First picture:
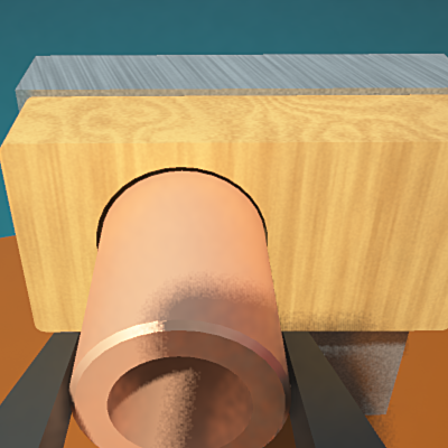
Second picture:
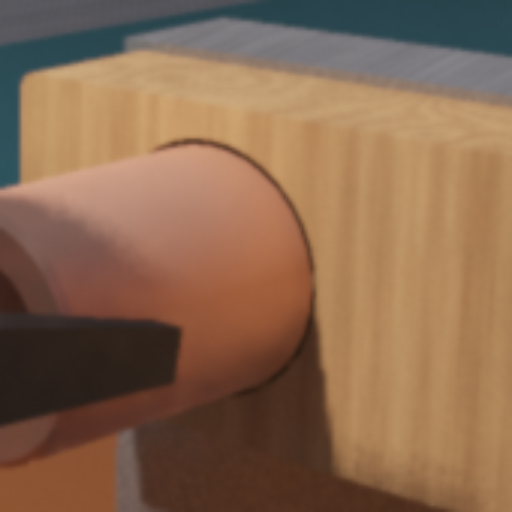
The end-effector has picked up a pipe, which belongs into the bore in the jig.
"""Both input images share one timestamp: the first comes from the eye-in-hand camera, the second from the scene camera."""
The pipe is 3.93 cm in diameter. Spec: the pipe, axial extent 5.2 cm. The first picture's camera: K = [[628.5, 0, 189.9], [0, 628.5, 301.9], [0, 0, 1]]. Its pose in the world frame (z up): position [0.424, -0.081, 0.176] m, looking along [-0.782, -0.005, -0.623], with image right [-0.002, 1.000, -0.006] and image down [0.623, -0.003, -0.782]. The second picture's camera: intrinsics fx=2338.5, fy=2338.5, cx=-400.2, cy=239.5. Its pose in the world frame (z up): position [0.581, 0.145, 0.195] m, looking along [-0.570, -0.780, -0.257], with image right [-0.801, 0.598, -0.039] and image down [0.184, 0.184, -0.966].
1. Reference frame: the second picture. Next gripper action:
It's lined up and straight, so guide it straight in.
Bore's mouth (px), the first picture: (182, 245)
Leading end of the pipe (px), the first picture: (183, 245)
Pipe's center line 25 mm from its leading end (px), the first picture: (181, 311)
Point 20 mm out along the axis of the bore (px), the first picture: (180, 296)
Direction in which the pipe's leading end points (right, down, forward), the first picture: [0.00, -0.62, 0.78]
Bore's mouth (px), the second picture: (206, 268)
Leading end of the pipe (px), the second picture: (206, 268)
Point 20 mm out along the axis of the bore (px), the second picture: (120, 293)
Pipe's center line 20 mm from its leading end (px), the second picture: (121, 293)
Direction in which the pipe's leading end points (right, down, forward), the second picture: [0.80, -0.18, 0.57]
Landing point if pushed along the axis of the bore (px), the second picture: (207, 268)
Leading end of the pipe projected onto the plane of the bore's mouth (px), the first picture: (183, 245)
